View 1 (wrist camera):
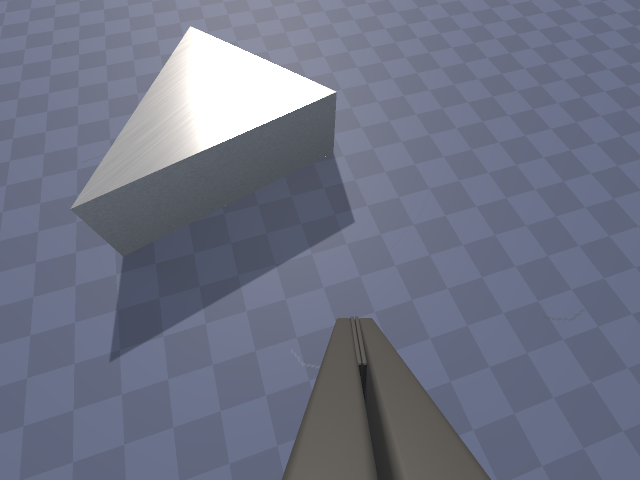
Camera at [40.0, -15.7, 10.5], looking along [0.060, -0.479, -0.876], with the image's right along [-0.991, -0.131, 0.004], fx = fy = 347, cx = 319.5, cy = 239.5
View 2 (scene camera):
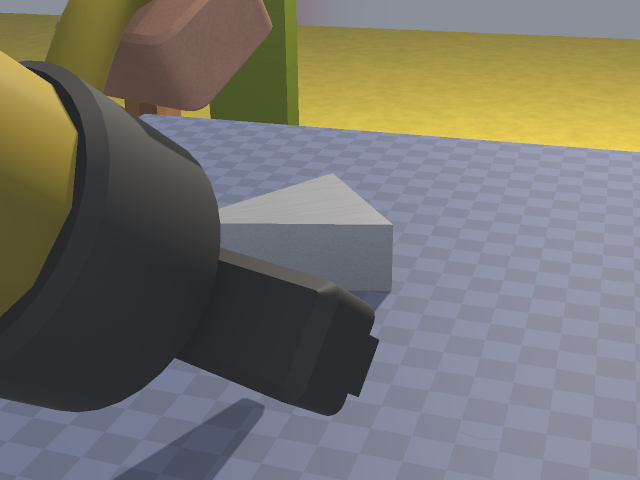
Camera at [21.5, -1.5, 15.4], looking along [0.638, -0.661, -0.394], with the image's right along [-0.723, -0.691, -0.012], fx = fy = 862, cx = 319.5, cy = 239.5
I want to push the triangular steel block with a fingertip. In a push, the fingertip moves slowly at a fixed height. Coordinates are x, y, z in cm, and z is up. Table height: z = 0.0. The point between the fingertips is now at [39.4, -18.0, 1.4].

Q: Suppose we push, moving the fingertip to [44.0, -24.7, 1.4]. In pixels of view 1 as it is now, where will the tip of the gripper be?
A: [243, 132]

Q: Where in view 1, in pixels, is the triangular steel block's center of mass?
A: [218, 131]

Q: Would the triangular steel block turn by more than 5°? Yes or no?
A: Yes
